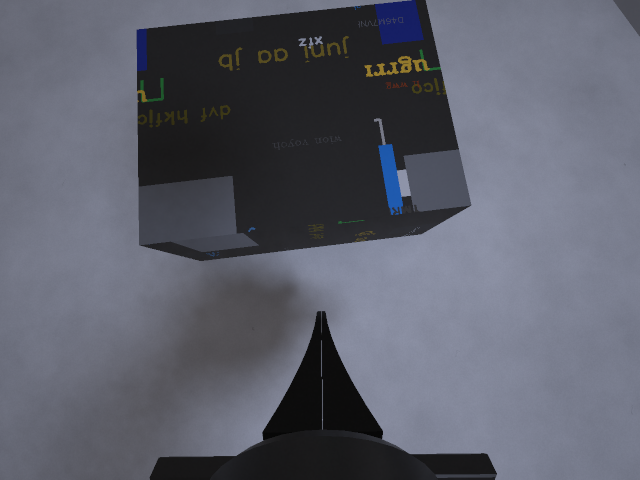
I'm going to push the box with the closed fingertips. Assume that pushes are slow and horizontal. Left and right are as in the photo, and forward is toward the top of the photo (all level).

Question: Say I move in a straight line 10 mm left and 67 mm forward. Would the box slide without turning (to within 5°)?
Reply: Yes.

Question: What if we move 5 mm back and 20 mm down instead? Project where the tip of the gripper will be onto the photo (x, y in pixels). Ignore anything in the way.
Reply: (321, 321)

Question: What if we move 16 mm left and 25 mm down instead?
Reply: (293, 311)
